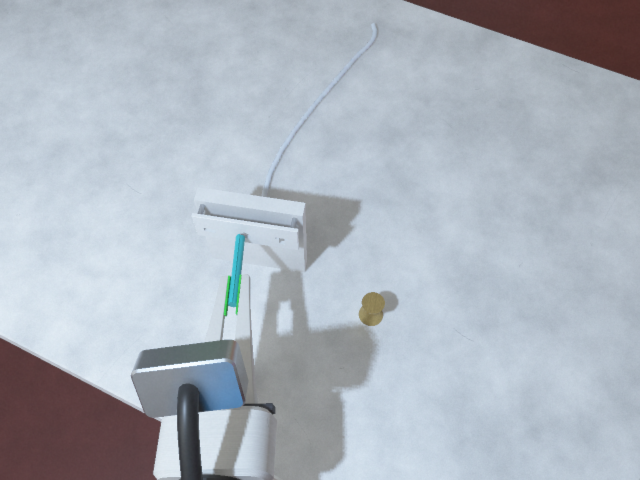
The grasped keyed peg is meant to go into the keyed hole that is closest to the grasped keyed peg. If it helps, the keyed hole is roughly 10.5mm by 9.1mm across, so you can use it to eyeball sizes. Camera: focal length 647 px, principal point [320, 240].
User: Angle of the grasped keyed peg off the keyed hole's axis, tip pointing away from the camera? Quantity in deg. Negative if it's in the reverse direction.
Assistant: +5.9
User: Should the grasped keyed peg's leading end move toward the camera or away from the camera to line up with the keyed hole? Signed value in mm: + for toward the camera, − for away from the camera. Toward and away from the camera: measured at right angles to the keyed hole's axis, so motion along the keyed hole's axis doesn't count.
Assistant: +1
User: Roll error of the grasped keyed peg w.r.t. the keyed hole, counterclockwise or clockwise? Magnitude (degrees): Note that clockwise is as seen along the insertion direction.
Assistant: Hard to tell from this view: somewhere between 24.0° clockwise and 18.0° counterclockwise. A closer look or another angle would help.
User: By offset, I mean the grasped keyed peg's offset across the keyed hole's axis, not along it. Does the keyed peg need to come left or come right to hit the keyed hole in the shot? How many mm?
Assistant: Right, 4 mm
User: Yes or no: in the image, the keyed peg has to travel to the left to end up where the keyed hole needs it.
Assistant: No
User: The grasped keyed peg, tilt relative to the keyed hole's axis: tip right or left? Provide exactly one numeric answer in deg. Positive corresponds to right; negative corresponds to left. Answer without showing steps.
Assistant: -6.9
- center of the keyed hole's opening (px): [245, 235]
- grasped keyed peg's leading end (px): [240, 237]
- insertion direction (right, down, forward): [0.17, -0.87, 0.47]
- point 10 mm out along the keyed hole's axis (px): [243, 245]
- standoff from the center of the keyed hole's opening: 2 mm
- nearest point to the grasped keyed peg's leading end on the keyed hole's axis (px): [245, 237]
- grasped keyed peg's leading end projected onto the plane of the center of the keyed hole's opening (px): [240, 235]
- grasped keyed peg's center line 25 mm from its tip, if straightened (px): [234, 261]
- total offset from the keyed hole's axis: 4 mm
